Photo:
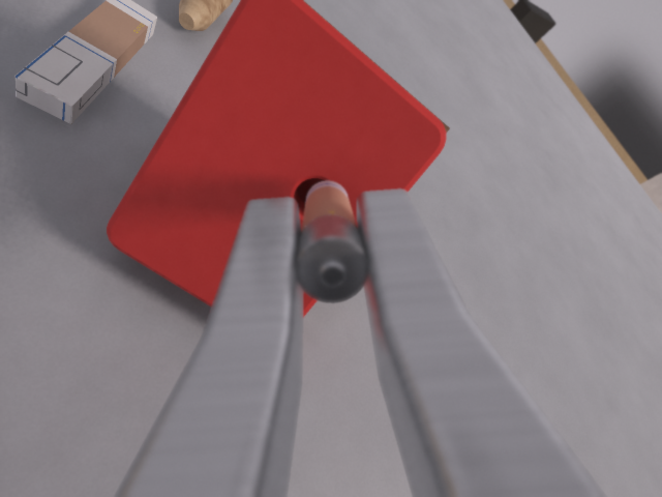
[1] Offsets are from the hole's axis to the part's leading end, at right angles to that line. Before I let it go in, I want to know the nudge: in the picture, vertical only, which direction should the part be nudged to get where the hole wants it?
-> Down
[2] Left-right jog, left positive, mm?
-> 3.1 mm
